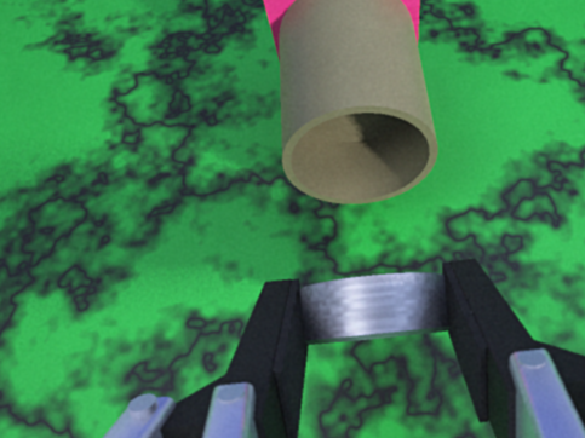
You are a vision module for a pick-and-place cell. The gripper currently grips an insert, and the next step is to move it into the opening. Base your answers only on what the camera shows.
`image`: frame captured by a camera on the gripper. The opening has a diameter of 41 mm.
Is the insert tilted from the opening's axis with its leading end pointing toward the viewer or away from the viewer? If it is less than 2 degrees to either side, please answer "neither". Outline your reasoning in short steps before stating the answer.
If it were straight, the insert would be seen about 66° from end-on
It's seen about 85° from end-on
Its back end leans 85 - 66 = 19° away from the viewer, so its leading end points toward the viewer
=> Toward
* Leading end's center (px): x=372, y=283
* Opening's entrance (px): x=360, y=161
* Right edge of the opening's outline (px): x=429, y=153
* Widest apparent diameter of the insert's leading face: 144 px
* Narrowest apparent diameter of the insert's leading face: 14 px
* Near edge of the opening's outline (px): x=355, y=113
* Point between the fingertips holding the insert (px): x=373, y=301
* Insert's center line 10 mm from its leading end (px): x=376, y=321
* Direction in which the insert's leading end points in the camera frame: [-0.10, -0.98, 0.16]
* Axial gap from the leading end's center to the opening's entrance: 39.5 mm
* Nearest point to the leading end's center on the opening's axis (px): x=374, y=282
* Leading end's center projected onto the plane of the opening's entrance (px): x=358, y=162
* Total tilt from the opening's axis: 19 degrees
